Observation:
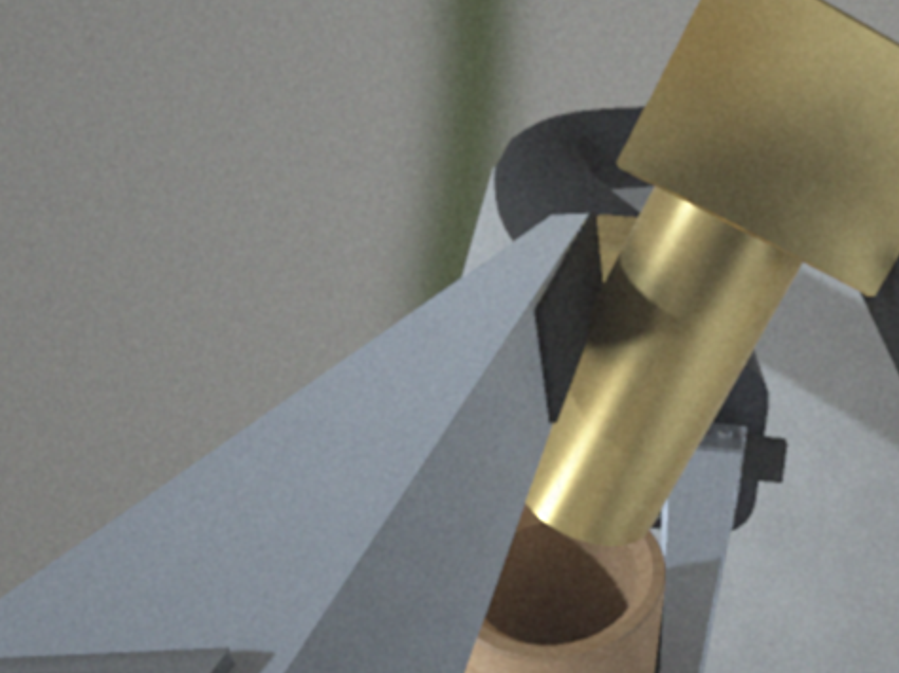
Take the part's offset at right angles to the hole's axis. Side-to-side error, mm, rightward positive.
3 mm

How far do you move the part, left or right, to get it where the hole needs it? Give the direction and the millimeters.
3 mm left

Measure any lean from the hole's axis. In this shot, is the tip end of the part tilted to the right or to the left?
It's tilted to the left.

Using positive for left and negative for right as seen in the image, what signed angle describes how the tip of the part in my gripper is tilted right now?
21.3°

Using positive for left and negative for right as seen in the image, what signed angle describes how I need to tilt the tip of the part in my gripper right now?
-21.3°

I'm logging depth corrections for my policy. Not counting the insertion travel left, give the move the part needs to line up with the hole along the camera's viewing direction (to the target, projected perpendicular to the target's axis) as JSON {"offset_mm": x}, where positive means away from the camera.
{"offset_mm": -4}

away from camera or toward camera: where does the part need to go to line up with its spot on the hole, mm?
toward camera, 4 mm

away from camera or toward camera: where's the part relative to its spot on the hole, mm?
away from camera, 4 mm
